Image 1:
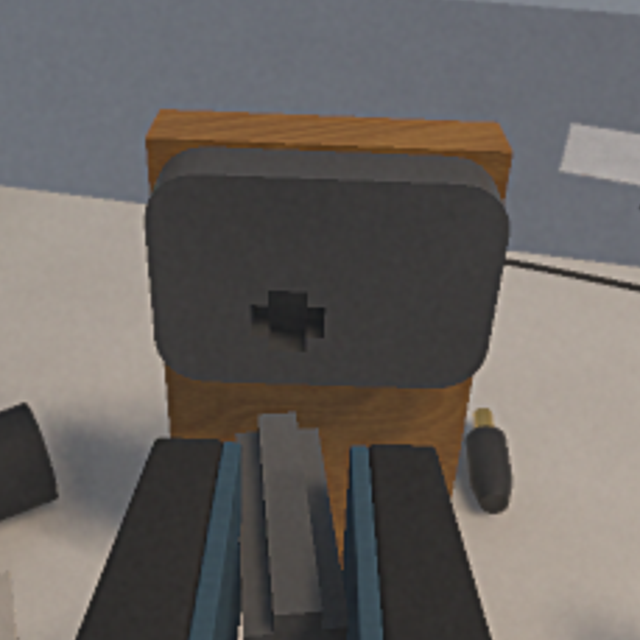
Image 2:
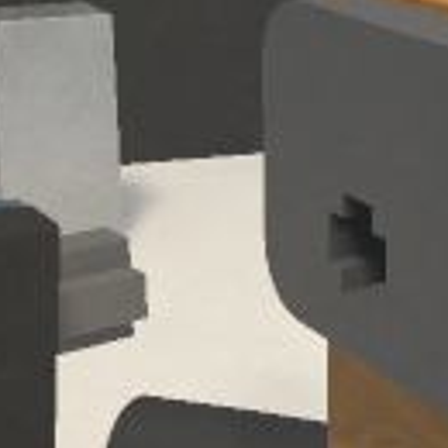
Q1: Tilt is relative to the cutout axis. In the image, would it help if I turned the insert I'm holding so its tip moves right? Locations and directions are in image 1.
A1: Yes

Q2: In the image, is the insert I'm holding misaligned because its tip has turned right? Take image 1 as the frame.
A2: No

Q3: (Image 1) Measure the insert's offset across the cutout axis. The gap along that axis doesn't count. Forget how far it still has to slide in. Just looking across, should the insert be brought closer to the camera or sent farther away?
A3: farther away
